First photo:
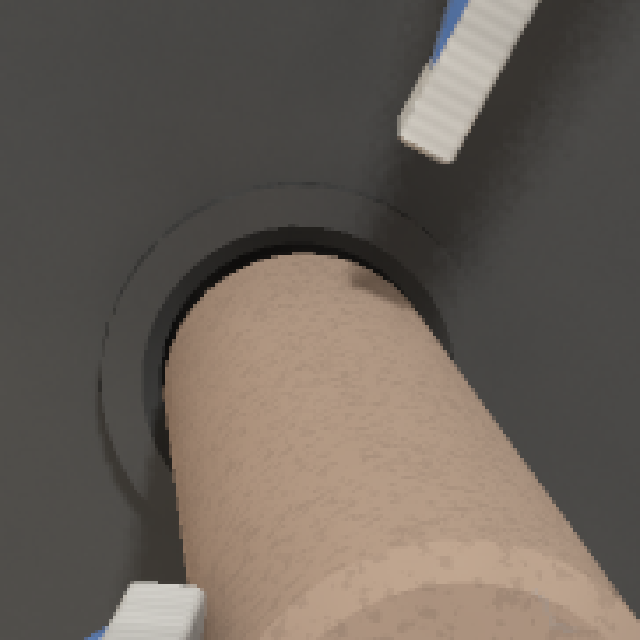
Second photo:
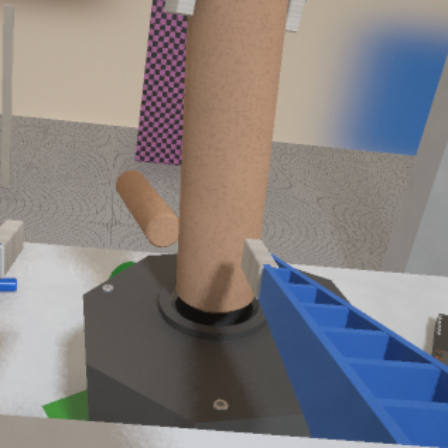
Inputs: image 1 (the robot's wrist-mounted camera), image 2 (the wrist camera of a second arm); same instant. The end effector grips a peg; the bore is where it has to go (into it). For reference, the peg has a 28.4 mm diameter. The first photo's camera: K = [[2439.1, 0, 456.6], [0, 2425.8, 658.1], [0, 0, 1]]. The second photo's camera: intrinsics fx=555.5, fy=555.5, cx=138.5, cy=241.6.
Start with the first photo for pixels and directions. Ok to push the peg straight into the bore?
Yes. It's lined up and straight, so guide it straight in.
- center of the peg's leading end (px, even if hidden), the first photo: (302, 388)
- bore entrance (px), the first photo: (299, 383)
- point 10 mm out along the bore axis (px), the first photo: (307, 403)
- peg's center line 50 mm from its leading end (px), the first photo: (349, 509)
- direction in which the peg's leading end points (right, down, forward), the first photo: [-0.14, -0.31, 0.94]
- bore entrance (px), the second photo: (214, 300)
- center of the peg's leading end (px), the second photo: (214, 294)
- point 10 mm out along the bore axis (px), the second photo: (215, 277)
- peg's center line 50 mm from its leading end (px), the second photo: (224, 164)
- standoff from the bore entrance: 2.6 mm
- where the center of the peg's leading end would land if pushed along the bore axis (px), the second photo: (214, 300)
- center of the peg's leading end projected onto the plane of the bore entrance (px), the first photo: (300, 383)
